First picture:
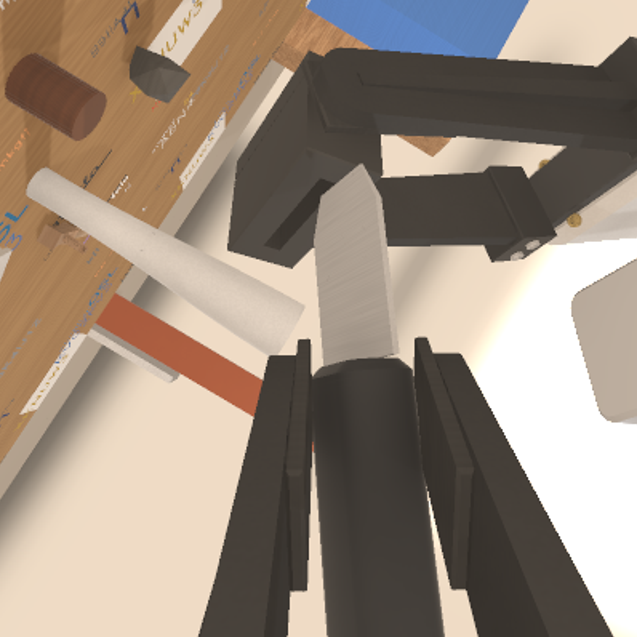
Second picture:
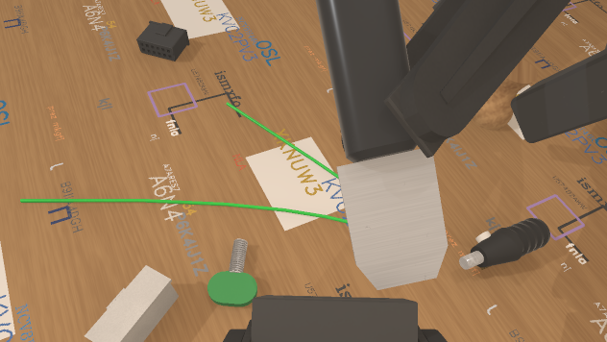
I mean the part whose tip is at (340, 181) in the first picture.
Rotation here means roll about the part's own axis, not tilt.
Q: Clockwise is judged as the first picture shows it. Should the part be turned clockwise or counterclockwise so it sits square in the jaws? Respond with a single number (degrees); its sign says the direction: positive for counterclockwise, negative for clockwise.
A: +27

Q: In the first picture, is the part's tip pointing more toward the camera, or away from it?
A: away

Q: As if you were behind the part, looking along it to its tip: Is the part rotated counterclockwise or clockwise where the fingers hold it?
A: clockwise
